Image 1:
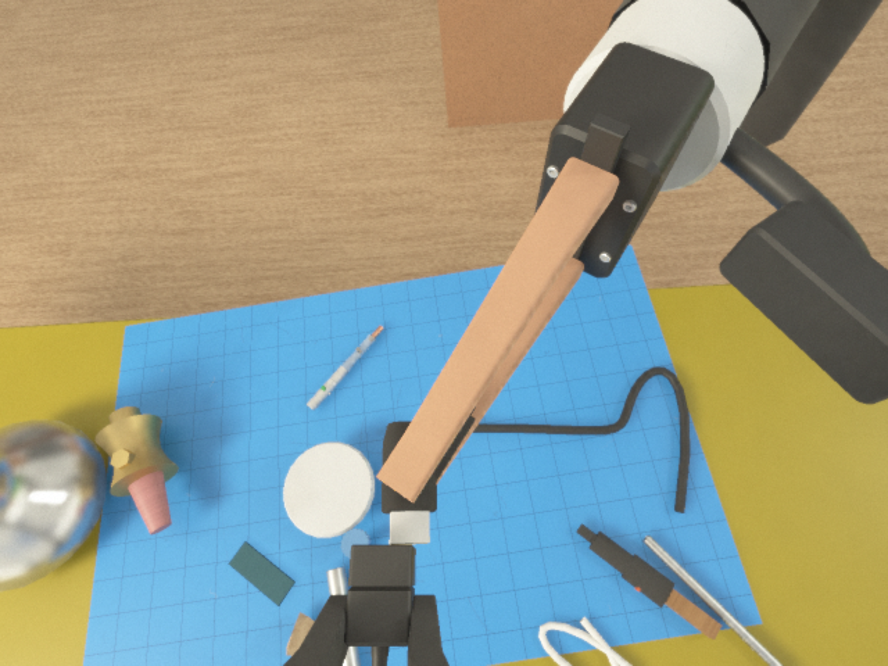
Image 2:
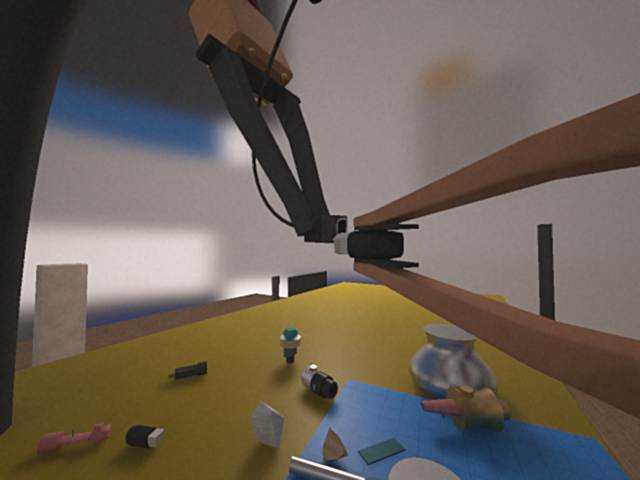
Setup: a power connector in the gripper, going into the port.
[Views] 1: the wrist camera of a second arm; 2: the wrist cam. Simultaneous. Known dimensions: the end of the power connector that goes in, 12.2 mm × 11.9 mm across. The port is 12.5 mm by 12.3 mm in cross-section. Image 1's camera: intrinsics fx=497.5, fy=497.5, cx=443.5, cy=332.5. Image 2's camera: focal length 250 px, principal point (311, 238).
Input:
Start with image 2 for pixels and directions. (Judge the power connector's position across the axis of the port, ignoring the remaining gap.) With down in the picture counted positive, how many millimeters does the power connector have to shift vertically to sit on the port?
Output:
-9.2 mm

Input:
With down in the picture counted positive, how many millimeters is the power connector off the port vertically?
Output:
9.2 mm

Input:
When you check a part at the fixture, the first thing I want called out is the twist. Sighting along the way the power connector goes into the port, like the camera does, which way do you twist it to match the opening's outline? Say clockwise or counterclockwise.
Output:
clockwise

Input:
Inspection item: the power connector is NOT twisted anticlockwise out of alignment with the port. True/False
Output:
False

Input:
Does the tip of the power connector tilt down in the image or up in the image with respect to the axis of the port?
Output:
down

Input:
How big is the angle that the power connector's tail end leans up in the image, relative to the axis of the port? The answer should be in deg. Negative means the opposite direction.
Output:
2

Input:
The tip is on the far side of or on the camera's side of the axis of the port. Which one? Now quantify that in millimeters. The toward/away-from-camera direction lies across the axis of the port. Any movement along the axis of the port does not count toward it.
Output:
camera's side, 6.0 mm

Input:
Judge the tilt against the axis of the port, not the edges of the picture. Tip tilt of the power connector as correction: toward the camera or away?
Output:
As correction, the tip should be tilted 2° away from the camera.

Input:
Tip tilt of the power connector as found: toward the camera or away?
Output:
As found, the tip is tilted 2° toward the camera.
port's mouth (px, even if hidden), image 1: (385, 546)
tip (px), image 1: (409, 544)
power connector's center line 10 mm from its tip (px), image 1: (409, 509)
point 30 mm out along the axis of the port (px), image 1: (390, 443)
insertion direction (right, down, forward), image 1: [0.00, 0.90, -0.44]
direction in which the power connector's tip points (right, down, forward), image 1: [0.03, 0.91, -0.41]
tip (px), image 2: (338, 244)
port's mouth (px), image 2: (341, 229)
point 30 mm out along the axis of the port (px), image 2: (389, 230)
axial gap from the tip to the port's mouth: 1.0 mm
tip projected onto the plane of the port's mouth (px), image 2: (336, 243)
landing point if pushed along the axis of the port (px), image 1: (409, 547)
